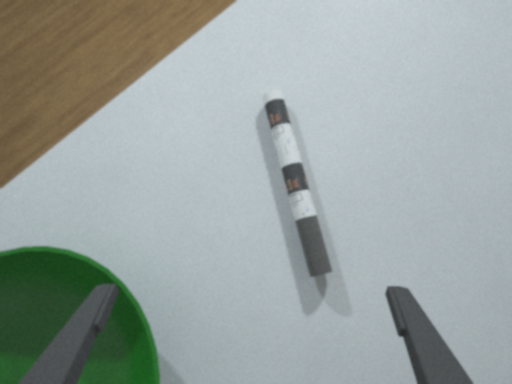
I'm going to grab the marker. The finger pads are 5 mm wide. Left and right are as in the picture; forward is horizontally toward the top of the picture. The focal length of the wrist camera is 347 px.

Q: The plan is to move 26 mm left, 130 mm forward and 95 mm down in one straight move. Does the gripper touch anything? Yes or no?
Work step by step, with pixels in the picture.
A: Path of the gripper's tip: (249, 288) to (224, 104)
Height above the table: 112 mm to 18 mm
Nothing is in the way.
Answer: No
